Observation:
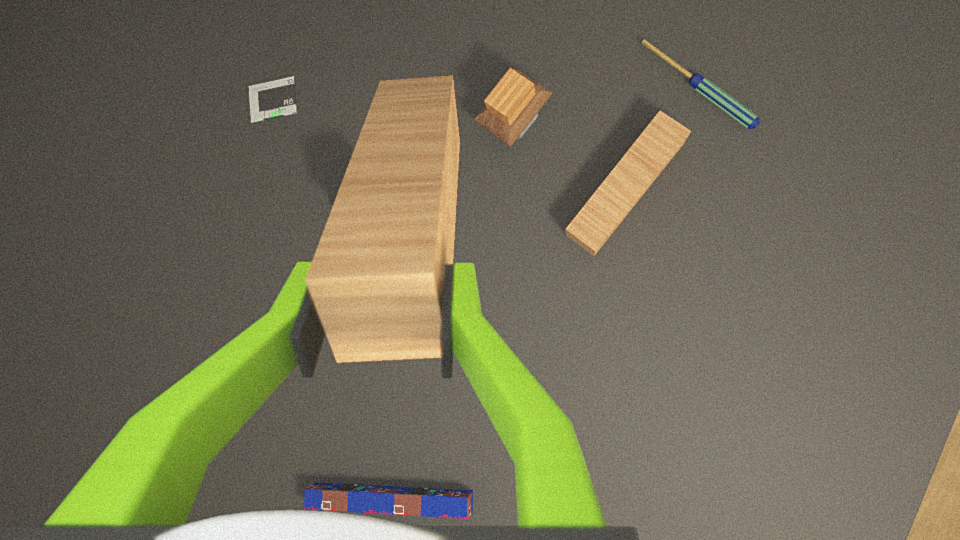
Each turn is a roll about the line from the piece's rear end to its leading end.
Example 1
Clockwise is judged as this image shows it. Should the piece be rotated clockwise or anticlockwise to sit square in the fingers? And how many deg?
clockwise, 5°
